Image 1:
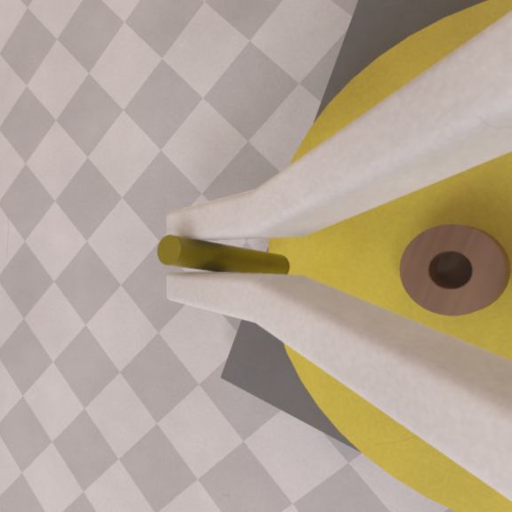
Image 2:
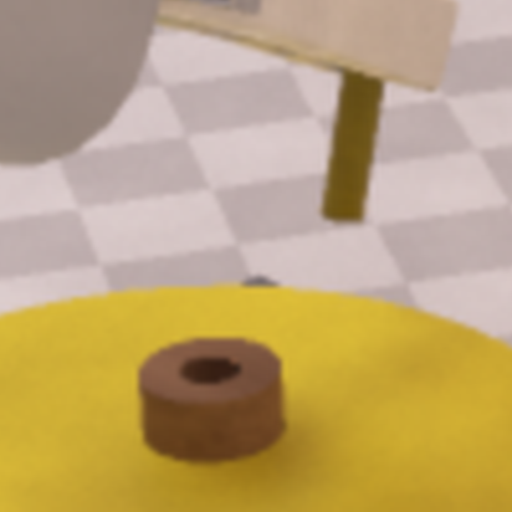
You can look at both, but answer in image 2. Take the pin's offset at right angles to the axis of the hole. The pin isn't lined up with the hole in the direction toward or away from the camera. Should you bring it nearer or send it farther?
Nearer
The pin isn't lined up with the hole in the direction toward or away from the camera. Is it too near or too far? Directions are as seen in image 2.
Too far
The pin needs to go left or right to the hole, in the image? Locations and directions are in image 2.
Left
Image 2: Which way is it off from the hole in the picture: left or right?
Right
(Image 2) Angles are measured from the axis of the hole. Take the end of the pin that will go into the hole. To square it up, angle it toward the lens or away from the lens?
Away from the lens
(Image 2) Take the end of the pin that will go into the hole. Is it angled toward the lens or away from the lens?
Toward the lens
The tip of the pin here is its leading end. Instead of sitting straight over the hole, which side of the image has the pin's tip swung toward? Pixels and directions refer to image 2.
Left
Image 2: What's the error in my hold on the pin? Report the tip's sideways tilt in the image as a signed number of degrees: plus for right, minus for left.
-11°
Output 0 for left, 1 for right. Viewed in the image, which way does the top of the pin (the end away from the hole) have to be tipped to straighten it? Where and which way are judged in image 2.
0
